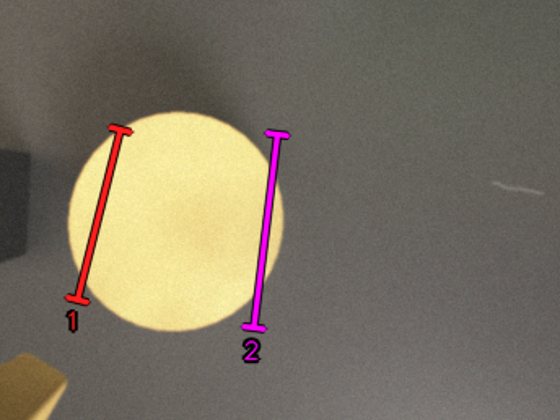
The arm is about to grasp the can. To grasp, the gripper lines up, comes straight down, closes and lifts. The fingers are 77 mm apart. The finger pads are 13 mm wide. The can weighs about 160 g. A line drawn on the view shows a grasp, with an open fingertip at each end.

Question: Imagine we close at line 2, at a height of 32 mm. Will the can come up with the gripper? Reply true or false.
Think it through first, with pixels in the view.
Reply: Open fingertips: (253, 327) and (277, 134)
Way in: clear.
The fingers overlap it by 3 mm from their tips.
They meet a corner or a slope.
That's too steep for friction to hold.
Answer: false
